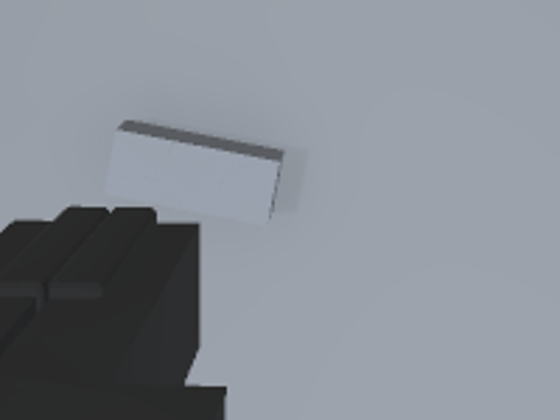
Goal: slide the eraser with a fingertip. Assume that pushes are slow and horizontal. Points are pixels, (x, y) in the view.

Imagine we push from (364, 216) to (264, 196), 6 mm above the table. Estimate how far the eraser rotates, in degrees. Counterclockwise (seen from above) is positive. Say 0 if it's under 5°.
0
